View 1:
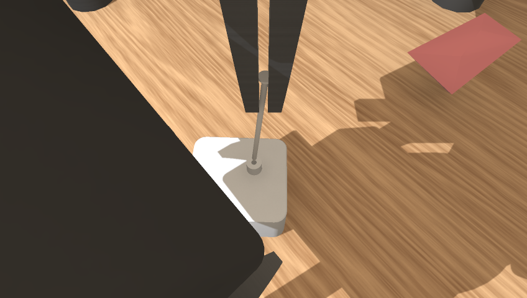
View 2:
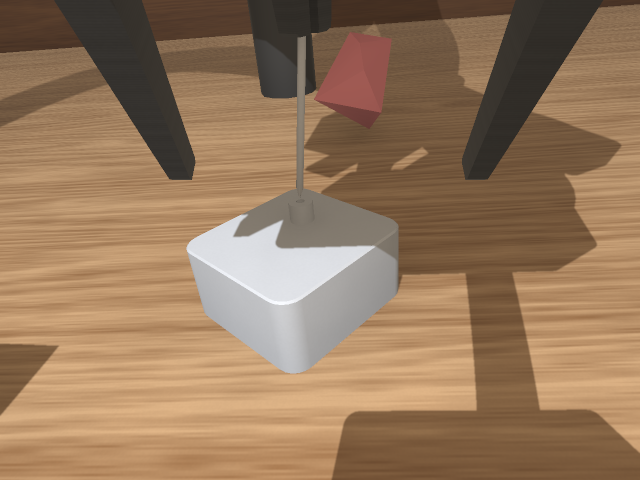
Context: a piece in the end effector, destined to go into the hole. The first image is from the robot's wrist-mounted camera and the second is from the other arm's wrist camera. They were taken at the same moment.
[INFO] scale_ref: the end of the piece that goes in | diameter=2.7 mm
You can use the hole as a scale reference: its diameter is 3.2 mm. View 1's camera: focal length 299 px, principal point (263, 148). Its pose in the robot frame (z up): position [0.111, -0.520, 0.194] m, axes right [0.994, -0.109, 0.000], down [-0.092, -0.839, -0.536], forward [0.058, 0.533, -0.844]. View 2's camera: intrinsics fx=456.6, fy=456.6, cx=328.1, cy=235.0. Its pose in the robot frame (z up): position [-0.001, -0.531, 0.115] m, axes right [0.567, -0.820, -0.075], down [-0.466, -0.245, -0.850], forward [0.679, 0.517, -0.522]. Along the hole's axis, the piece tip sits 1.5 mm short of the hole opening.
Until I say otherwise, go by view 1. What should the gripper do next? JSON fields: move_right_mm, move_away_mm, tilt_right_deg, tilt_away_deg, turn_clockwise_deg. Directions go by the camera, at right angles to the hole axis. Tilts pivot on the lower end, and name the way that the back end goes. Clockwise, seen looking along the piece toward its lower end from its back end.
{"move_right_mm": 0.0, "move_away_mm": -0.1, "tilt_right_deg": -5, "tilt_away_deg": 5, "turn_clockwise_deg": 0}

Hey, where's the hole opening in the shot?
(253, 162)

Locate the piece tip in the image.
(253, 160)

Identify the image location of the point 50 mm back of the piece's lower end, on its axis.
(260, 113)

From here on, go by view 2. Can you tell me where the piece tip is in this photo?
(299, 197)

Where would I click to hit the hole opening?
(300, 201)

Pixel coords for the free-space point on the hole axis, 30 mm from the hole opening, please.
(290, 122)

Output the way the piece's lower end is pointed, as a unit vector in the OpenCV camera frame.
[-0.04, 0.86, 0.51]

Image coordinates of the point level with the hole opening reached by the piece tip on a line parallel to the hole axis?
(300, 201)

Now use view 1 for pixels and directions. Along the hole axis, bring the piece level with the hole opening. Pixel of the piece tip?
(253, 162)
